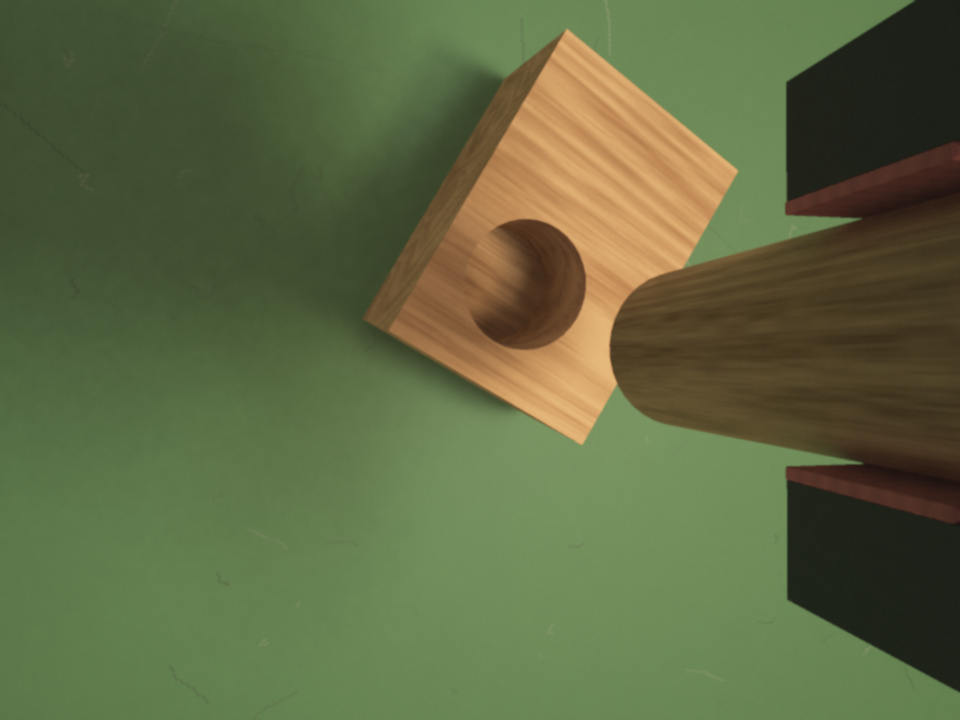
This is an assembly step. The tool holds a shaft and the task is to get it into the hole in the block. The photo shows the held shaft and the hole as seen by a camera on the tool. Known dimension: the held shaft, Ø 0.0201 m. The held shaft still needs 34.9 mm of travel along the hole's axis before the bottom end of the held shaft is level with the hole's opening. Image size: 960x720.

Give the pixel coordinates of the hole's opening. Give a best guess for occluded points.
(526, 285)
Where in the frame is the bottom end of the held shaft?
(682, 348)
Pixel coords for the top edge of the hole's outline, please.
(534, 219)
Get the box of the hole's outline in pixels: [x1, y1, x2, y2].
[464, 219, 585, 349]
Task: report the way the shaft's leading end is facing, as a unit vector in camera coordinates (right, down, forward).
[-0.19, 0.00, 0.98]
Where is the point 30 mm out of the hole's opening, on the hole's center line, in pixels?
(608, 289)
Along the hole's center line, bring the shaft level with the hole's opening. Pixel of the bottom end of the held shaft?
(570, 328)
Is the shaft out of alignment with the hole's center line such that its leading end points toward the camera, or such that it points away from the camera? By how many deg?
away, 7°
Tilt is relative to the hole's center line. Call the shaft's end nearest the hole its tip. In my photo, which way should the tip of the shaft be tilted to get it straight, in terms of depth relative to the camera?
Toward the camera
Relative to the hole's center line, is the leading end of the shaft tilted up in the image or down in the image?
down
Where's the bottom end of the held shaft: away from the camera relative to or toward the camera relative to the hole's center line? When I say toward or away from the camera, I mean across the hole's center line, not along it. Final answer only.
away
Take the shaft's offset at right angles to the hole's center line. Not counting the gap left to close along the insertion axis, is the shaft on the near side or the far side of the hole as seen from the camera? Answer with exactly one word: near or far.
far
